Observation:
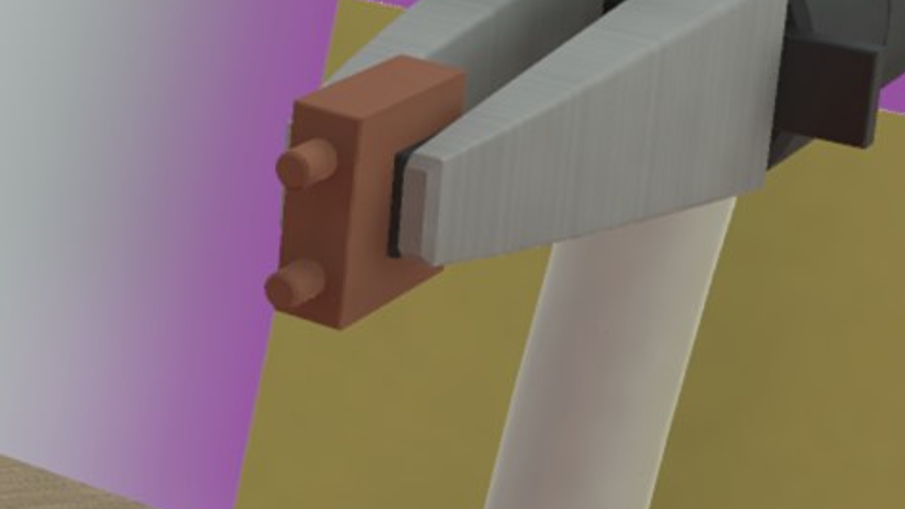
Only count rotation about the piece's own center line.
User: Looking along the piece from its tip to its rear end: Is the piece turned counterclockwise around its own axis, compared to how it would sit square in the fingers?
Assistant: no

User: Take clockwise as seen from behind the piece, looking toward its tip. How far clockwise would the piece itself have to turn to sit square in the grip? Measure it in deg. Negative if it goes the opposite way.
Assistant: 2
